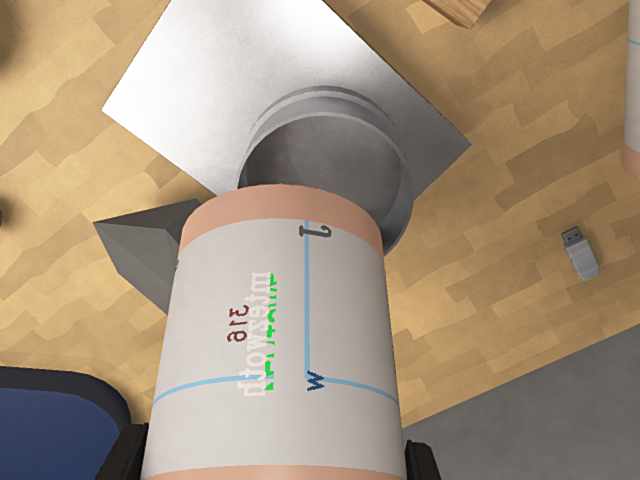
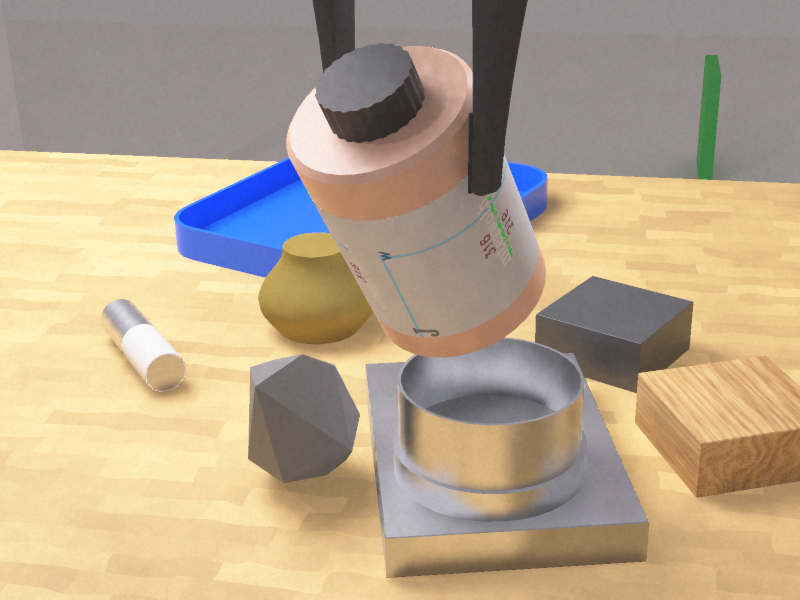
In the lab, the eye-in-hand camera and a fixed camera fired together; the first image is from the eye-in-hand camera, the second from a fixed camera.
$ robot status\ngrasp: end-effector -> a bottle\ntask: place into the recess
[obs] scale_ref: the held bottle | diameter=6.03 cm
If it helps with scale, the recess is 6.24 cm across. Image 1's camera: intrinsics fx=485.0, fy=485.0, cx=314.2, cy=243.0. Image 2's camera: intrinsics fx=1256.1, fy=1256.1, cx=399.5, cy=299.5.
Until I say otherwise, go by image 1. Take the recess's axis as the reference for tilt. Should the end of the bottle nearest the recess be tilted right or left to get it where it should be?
right
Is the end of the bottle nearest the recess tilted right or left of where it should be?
left
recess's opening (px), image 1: (323, 202)
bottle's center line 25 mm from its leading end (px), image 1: (280, 317)
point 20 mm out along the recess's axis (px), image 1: (323, 227)
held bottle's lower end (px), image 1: (282, 243)
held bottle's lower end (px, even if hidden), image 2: (462, 291)
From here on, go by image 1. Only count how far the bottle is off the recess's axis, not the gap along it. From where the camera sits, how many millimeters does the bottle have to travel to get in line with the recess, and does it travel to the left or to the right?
12.3 mm, to the right
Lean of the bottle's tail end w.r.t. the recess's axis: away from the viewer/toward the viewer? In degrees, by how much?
28 degrees away
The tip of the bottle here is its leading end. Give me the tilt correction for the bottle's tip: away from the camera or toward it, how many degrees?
Away from the camera, 28°
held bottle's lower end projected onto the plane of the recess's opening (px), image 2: (462, 367)
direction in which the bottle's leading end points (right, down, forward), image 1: [-0.01, -0.83, 0.55]
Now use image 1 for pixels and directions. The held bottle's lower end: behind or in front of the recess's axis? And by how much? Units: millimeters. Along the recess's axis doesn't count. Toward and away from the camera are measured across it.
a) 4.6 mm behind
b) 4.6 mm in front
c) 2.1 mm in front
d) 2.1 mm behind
d
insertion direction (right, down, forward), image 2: [0.02, 0.91, 0.42]
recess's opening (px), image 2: (490, 377)
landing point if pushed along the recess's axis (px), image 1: (289, 205)
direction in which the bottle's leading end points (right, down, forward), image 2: [0.33, 0.64, 0.69]
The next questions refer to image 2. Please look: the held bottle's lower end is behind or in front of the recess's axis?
behind
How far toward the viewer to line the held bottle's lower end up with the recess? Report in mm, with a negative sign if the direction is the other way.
7.5
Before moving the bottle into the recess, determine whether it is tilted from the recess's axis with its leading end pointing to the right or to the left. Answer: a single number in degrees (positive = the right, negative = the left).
17
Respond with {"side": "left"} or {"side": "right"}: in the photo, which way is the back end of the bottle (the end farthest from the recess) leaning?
{"side": "left"}
